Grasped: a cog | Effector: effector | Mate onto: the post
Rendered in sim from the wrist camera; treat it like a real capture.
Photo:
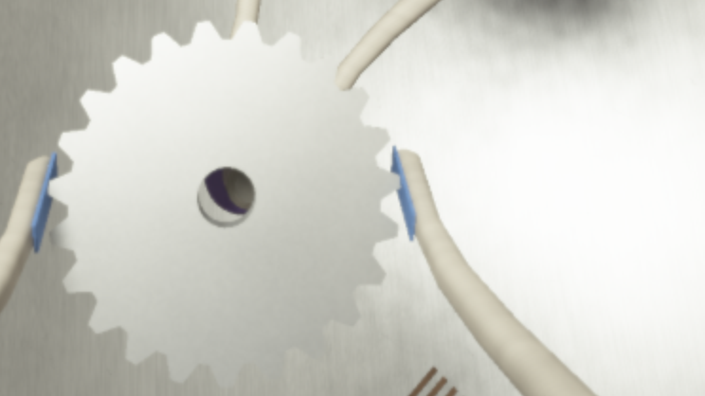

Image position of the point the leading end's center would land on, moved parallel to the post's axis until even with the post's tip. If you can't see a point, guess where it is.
[224, 186]
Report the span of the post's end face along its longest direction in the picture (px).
35
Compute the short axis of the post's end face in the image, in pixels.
33
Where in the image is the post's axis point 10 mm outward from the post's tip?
[257, 194]
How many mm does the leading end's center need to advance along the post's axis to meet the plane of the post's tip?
Unclear when looking along the axis: probably 0 to 13 mm. A side view would help.
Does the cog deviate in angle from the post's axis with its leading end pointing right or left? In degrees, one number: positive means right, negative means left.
4
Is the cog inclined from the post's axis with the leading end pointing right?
yes
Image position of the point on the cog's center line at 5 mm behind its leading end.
[226, 195]
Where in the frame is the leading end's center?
[226, 192]
